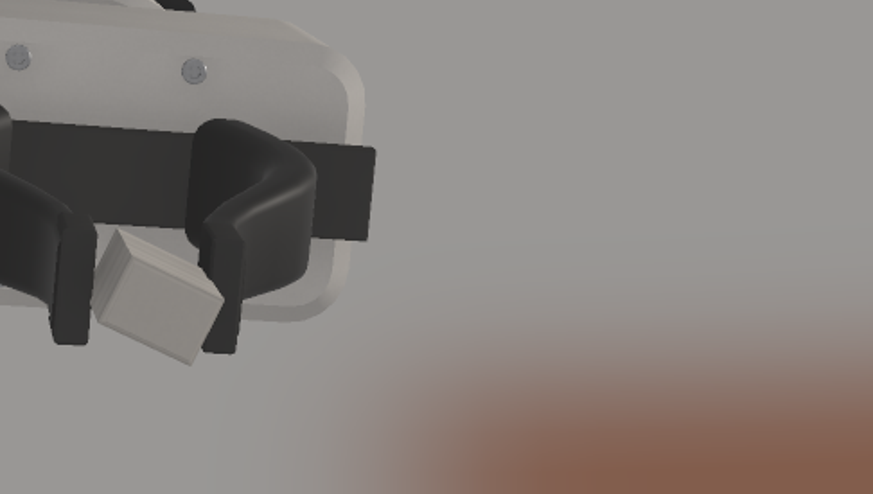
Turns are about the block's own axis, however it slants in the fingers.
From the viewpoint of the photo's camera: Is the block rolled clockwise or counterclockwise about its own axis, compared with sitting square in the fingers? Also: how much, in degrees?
clockwise, 22 degrees
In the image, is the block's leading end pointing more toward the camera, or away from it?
toward
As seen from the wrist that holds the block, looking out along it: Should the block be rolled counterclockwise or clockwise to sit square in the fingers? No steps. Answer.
clockwise
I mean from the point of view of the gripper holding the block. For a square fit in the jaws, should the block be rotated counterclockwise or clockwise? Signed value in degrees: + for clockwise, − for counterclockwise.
+22
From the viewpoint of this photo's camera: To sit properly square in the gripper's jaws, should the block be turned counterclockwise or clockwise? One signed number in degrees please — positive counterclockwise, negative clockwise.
+22
